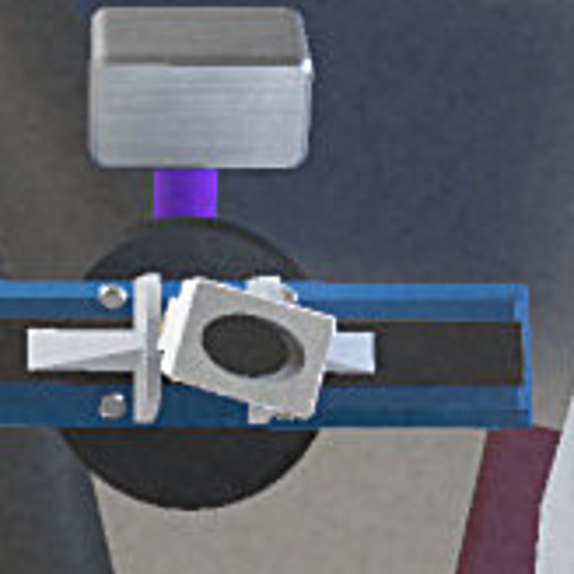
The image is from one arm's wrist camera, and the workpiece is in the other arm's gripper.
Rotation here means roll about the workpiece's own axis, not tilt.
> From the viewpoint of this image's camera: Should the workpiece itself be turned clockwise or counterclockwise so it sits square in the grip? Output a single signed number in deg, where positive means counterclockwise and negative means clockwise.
+16
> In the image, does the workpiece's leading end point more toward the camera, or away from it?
Toward
